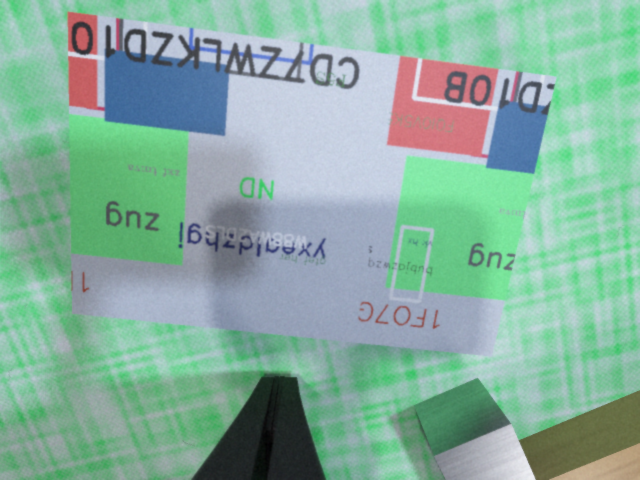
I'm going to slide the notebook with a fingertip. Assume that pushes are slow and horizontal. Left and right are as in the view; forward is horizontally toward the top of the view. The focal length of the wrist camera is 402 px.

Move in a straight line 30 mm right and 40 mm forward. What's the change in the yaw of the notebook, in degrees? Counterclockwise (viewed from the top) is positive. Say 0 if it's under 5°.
18

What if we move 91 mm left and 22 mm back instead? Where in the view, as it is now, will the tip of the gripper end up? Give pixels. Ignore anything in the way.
(25, 455)
